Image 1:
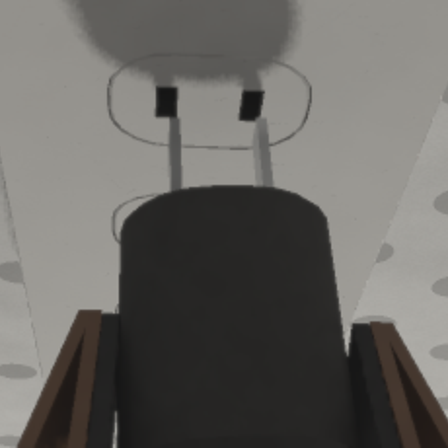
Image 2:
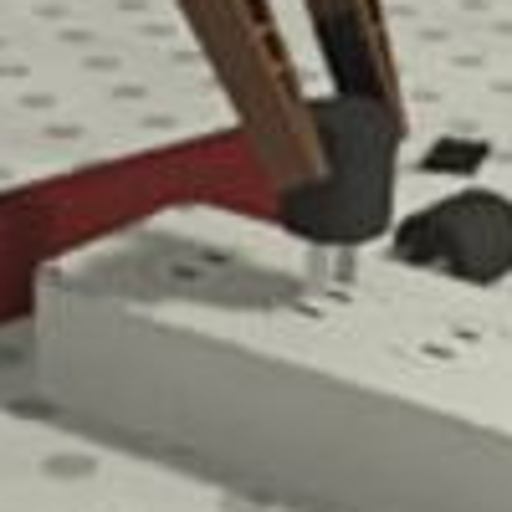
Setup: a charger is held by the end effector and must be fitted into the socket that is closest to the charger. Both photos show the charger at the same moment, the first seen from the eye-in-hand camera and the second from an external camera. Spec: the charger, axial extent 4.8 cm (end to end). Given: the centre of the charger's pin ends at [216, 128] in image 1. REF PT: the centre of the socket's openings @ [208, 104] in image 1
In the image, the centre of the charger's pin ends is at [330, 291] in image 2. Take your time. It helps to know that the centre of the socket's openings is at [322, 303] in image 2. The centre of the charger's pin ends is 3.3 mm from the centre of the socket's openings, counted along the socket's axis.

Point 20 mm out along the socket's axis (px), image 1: [206, 226]
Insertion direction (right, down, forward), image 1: [0.01, -0.74, 0.68]
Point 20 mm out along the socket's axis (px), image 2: [325, 230]
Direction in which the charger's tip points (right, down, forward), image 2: [-0.10, 0.97, 0.24]
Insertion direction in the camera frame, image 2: [-0.07, 0.95, 0.29]
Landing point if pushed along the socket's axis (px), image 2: [329, 302]
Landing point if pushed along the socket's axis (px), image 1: [216, 109]

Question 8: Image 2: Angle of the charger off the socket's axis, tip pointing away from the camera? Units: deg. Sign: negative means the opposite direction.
-3

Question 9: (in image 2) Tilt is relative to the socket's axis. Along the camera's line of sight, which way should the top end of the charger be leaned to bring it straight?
Toward the camera

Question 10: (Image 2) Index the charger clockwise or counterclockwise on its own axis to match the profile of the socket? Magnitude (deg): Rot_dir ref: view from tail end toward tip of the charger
Counterclockwise, 1°

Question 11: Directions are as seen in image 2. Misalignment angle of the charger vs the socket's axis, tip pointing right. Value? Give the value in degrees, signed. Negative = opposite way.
-2

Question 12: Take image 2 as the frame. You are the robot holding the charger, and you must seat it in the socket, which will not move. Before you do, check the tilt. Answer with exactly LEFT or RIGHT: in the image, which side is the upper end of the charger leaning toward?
RIGHT

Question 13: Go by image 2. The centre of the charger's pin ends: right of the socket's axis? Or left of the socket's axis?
Right

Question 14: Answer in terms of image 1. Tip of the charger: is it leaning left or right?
Left.

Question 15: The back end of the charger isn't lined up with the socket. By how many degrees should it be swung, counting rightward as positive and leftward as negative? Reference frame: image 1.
-3°
